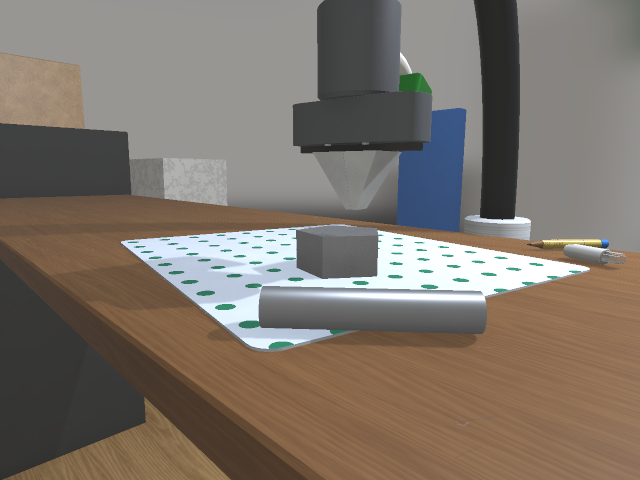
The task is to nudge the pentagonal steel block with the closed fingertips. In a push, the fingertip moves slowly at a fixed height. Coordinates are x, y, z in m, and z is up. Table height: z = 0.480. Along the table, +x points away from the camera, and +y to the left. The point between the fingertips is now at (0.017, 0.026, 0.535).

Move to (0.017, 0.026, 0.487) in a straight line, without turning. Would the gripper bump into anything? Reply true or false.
true
